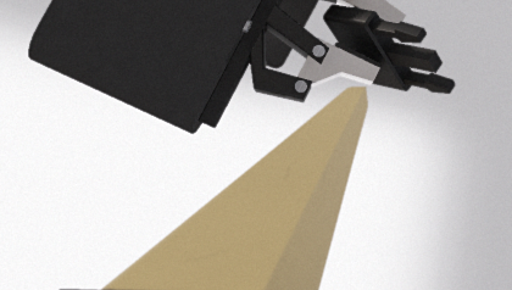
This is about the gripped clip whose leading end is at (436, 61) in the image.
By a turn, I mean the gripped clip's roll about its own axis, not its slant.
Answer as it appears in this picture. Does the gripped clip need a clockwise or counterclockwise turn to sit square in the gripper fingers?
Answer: Counterclockwise
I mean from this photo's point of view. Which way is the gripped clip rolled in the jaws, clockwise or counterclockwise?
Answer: Clockwise
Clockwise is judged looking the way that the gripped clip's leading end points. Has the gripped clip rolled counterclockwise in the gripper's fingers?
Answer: Yes
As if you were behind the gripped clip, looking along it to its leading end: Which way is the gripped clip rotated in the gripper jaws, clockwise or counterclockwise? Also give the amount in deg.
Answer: Counterclockwise, 19°
